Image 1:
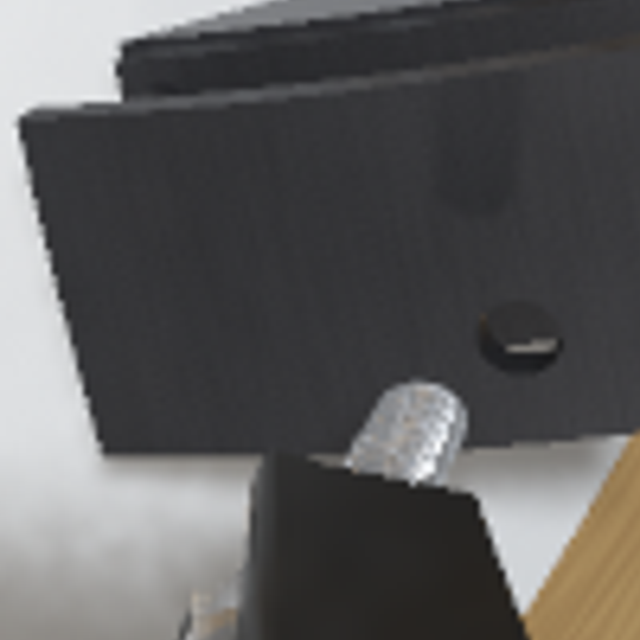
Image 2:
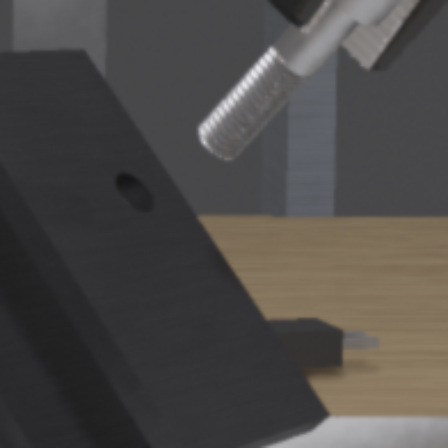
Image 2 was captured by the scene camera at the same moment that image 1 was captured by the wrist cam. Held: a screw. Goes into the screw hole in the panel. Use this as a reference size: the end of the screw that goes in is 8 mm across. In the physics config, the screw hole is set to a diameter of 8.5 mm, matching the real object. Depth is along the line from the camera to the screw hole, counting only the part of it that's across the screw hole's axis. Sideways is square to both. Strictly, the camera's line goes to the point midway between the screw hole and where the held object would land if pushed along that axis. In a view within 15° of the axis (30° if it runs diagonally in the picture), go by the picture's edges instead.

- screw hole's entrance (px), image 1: (519, 338)
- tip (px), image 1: (421, 418)
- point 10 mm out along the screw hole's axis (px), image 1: (500, 385)
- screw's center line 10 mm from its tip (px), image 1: (395, 469)
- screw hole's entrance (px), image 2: (134, 192)
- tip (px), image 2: (216, 142)
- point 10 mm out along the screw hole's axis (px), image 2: (171, 156)
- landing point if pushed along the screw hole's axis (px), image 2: (141, 215)
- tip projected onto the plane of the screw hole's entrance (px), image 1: (468, 323)
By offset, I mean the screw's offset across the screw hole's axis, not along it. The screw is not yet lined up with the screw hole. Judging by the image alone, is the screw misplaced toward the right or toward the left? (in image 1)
Toward the left
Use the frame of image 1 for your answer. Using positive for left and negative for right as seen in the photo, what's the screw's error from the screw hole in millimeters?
+5 mm
